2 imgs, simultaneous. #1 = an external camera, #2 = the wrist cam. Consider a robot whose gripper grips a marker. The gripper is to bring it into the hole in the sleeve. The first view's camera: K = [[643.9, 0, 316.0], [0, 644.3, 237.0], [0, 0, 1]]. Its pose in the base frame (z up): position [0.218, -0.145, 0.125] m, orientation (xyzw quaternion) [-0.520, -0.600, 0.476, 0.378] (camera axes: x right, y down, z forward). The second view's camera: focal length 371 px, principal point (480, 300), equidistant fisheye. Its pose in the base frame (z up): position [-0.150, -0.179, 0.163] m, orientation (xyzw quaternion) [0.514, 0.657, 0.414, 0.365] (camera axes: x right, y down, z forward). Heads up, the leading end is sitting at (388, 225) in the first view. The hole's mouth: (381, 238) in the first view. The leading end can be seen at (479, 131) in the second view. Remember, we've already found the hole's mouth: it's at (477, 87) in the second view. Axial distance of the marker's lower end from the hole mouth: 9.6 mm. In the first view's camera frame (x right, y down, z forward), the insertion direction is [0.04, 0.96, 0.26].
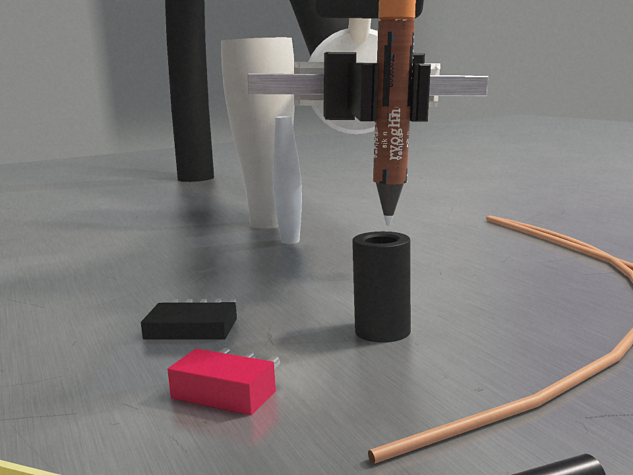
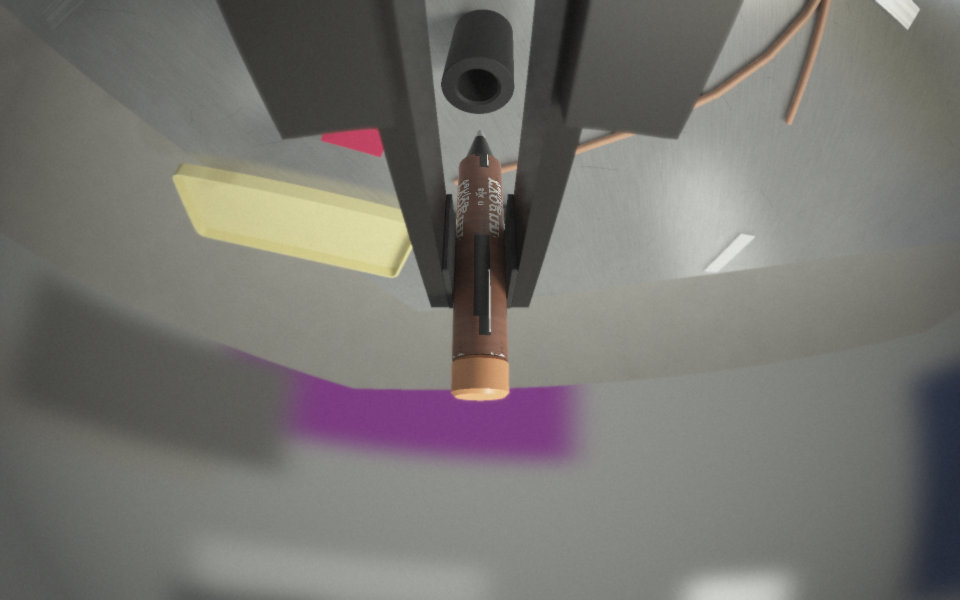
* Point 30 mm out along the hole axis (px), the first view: (380, 174)
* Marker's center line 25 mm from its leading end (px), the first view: (390, 169)
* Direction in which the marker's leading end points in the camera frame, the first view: [-0.01, 0.97, 0.26]
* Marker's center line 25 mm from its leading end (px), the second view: (479, 179)
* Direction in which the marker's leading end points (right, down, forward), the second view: [0.00, -0.92, 0.39]
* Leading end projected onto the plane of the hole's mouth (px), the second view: (481, 116)
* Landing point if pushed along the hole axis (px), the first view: (388, 246)
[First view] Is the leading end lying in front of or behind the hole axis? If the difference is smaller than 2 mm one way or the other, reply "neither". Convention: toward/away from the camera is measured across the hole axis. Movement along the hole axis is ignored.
In front
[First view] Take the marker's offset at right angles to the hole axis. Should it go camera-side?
No.
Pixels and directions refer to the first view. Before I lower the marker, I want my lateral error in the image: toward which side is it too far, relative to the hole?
The right.
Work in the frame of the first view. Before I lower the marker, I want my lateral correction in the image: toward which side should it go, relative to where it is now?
The left.
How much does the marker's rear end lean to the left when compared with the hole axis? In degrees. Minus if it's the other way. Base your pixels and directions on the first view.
-3
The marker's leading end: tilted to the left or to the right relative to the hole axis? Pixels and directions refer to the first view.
Left
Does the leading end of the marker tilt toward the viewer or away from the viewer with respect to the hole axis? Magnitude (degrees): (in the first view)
0 degrees
